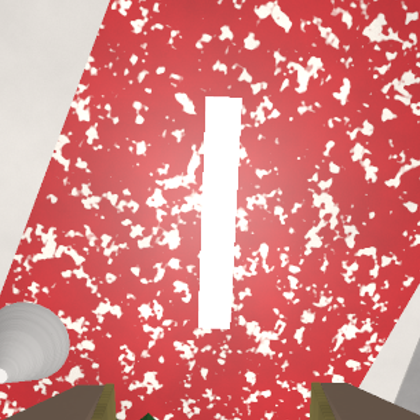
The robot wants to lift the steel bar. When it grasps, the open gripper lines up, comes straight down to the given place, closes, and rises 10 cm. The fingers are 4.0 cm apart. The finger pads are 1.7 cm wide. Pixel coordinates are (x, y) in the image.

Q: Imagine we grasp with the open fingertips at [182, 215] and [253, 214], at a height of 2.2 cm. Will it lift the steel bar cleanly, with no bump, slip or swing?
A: Yes.
